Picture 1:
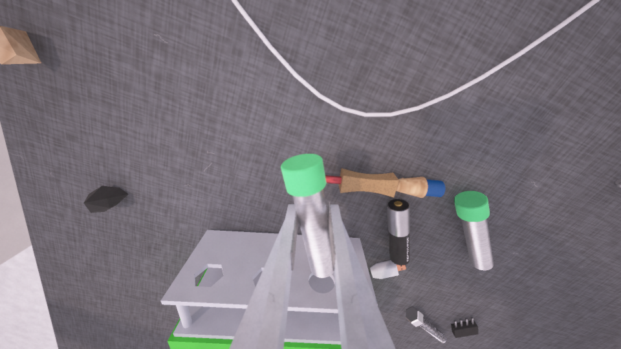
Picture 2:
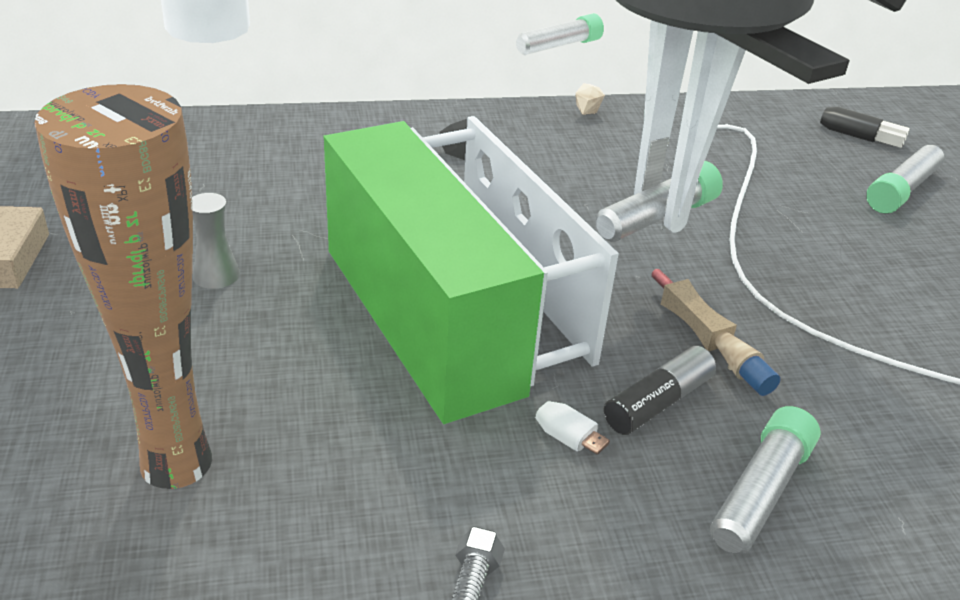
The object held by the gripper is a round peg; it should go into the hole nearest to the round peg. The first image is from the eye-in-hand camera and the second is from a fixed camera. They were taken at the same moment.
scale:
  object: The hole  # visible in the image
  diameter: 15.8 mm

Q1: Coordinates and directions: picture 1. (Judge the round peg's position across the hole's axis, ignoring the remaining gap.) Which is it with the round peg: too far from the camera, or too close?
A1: Too close to the camera, 5 mm.
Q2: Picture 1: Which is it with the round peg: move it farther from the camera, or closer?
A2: Move it farther from the camera, 5 mm.
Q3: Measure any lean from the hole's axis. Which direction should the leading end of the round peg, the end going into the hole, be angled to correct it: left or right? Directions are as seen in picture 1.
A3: left
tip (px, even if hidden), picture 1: (323, 268)
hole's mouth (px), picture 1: (321, 280)
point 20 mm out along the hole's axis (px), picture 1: (324, 256)
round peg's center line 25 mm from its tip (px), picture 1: (316, 233)
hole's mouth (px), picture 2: (569, 246)
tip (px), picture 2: (605, 227)
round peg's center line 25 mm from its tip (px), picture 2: (646, 207)
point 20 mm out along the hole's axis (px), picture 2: (611, 236)
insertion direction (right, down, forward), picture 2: [-0.89, 0.24, -0.40]
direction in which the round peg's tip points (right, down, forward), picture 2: [-0.76, 0.35, -0.55]
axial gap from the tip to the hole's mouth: 16 mm
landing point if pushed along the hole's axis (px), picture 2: (570, 235)
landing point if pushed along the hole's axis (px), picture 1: (321, 288)
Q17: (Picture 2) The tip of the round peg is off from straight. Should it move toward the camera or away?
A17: away
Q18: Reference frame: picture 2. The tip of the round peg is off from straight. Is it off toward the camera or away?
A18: toward
